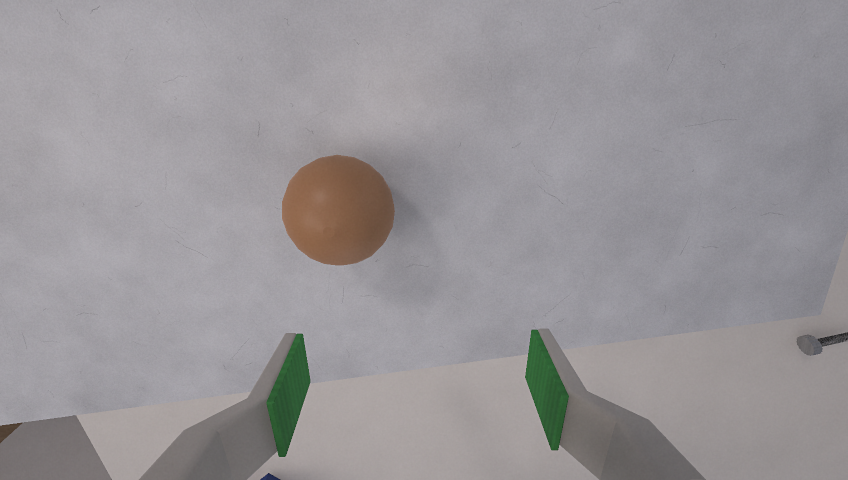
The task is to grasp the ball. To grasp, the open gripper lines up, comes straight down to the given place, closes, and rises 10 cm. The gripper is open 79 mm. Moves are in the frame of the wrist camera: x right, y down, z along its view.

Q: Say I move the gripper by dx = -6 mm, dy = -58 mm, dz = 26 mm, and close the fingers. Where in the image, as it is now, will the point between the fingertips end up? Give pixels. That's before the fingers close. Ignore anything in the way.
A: [405, 200]

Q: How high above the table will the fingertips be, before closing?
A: 35 mm

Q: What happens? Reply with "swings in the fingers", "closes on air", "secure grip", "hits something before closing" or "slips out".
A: hits something before closing

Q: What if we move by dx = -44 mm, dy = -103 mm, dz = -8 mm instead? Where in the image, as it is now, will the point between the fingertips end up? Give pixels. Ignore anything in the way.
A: [288, 58]
